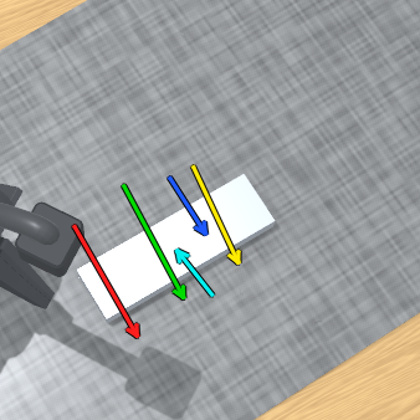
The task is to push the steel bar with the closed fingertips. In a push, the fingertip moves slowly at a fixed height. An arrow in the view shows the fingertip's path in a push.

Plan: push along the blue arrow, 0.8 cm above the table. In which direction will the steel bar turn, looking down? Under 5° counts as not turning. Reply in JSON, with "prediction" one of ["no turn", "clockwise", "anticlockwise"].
{"prediction": "clockwise"}
